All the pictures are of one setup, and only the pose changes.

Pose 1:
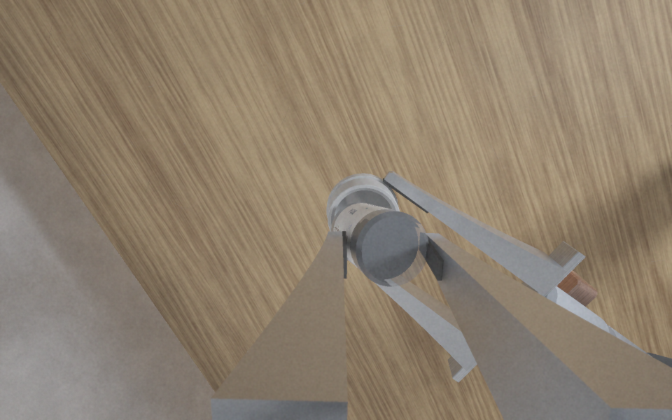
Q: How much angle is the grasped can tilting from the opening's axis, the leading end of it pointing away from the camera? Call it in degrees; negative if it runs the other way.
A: 12

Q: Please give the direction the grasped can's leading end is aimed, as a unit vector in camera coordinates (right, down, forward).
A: [-0.18, -0.08, 0.98]

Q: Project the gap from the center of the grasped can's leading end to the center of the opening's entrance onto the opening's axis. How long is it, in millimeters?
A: 4.5 mm

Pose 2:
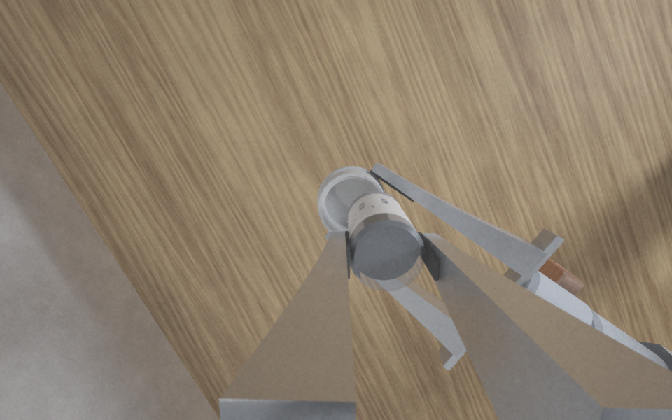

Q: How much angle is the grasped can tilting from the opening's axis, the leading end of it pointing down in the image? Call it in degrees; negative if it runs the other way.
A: 1

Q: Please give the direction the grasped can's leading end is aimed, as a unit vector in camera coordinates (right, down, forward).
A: [0.02, -0.24, 0.97]

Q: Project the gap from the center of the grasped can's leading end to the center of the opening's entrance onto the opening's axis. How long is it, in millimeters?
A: Can't tell exactly from nearly end-on: about 0 to 25 mm. A look from the side would settle it.

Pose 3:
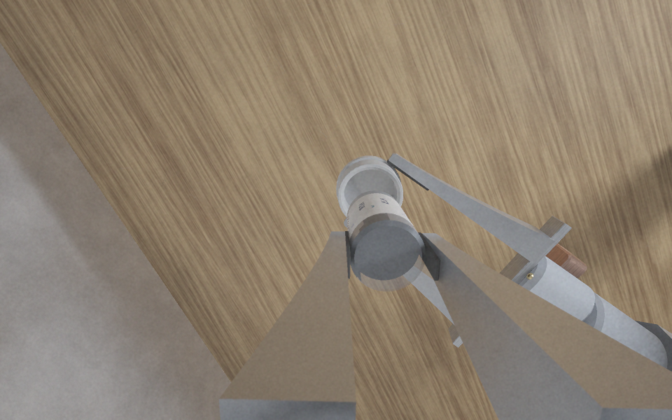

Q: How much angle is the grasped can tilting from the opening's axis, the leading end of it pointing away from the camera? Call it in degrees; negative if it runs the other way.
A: 4

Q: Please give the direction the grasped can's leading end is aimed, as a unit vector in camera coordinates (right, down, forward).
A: [0.01, -0.24, 0.97]

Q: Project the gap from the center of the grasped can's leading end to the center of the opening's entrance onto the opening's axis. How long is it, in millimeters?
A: 30.4 mm

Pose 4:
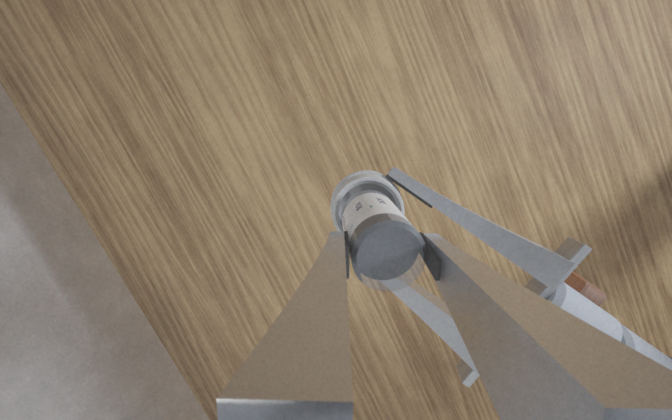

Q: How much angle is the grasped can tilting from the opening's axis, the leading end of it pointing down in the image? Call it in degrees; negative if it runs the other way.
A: -2

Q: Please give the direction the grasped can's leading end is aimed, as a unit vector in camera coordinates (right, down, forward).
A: [-0.05, -0.25, 0.97]

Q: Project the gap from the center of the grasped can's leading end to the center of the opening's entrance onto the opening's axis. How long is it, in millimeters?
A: Can't tell exactly from nearly end-on: about 0 to 12 mm. A look from the side would settle it.
